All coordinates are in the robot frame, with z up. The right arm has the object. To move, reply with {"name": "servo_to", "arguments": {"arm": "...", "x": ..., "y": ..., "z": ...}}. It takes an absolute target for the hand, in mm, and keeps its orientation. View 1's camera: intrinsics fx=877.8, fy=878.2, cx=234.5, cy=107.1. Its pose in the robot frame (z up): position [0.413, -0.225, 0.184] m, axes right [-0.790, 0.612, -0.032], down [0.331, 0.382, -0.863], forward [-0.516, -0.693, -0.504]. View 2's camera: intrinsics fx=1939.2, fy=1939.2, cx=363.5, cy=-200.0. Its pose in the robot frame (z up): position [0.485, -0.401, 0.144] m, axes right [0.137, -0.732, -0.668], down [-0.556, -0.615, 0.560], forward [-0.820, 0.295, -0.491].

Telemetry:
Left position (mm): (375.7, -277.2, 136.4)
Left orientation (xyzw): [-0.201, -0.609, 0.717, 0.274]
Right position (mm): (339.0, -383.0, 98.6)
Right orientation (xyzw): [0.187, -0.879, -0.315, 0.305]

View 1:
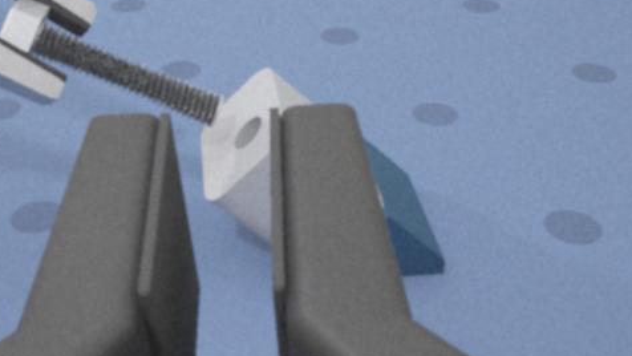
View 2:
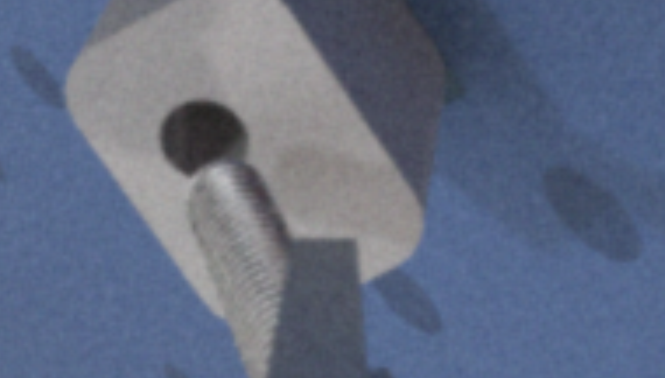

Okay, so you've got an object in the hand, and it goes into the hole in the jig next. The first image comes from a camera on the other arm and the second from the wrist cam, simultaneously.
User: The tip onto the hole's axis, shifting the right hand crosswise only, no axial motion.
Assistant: {"name": "servo_to", "arguments": {"arm": "right", "x": 339.7, "y": -379.6, "z": 99.9}}

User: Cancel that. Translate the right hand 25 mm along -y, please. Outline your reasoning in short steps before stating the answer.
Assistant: Now at (339.0, -383.0, 98.6)
Move by (0.0, -25.0, 0.0)
x: 339.0 + 0.0 = 339.0
y: -383.0 - 25.0 = -408.0
z: 98.6 + 0.0 = 98.6
Answer: {"name": "servo_to", "arguments": {"arm": "right", "x": 339.0, "y": -408.0, "z": 98.6}}
